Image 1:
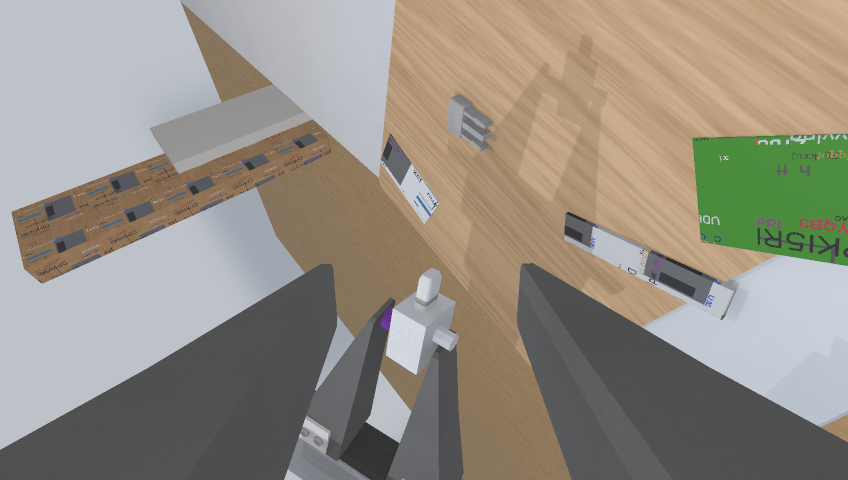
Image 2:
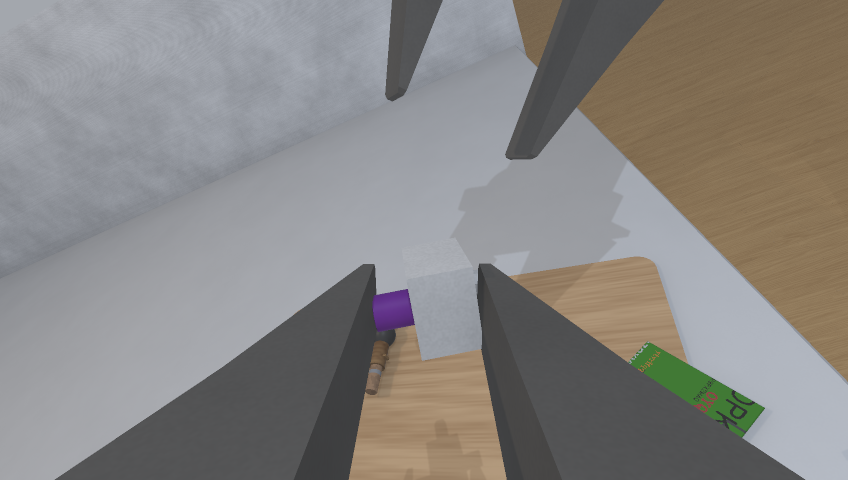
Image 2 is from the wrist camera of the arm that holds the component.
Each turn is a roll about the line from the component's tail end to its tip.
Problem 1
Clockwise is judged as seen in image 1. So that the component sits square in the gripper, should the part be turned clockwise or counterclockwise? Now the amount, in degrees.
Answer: Counterclockwise, 9 degrees
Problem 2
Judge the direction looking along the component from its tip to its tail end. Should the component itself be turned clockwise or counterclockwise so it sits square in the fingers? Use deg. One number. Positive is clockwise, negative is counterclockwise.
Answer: -9
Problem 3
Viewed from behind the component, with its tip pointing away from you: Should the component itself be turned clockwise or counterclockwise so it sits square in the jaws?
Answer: Clockwise
